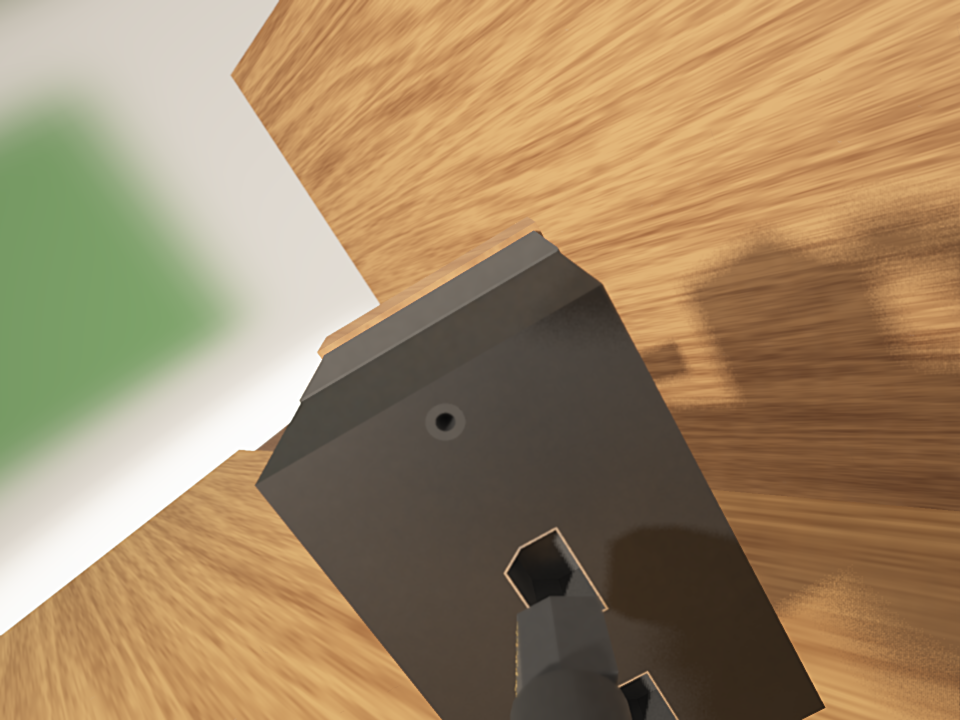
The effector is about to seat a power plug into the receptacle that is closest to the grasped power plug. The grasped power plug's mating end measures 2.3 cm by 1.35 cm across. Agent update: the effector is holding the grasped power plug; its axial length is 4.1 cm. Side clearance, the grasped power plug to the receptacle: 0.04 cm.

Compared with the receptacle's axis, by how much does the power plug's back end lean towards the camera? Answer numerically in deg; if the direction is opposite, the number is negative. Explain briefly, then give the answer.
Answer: Tip at (555, 652)
10 mm back along its center line: (562, 698)
If it were straight, that would be at (567, 698)
The difference has a component of 0.9 px nearer to the camera
At about 5.02 px/mm, that's 0.9 / 5.02 = 0.2 mm
Its back end leans asin(0.2 / 10) = 1° that way, so its tip points further from the camera
Answer: 1
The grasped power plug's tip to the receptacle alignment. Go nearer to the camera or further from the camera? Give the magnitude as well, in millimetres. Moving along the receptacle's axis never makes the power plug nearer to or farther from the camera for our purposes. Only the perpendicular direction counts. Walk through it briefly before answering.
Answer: Tip at (555, 652), receptacle at (552, 585)
Gap along the axis ≈ 28.8 mm
Pushed straight in, it lands at (531, 555)
Its miss has a component of 34.2 px nearer to the camera
Scale that way ≈ 3.94 px/mm
Offset = 34.2 / 3.94 = 8.7 mm
Answer: further, 8.7 mm
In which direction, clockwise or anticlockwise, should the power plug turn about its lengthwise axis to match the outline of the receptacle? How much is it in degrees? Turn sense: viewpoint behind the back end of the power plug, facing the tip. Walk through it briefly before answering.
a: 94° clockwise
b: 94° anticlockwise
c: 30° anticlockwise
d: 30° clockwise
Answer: Across its tip, its midline runs from (516, 652) to (594, 652)
Matched to the receptacle, that would run from (521, 668) to (590, 636)
So it's rolled about 30° clockwise
Answer: c
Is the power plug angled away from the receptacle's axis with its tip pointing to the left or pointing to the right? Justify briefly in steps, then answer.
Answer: Tip at (555, 652)
10 mm back along its center line: (562, 698)
If it were straight, that would be at (567, 698)
The difference has a component of 4.6 px to the left
At about 6.38 px/mm, that's 4.6 / 6.38 = 0.7 mm
Its back end leans asin(0.7 / 10) = 4° that way, so its tip points to the right
Answer: right
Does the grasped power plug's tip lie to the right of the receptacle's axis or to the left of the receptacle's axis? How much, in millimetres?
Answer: left, 2.8 mm
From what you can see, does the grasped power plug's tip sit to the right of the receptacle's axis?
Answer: no
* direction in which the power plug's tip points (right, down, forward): [0.00, -0.30, 0.95]
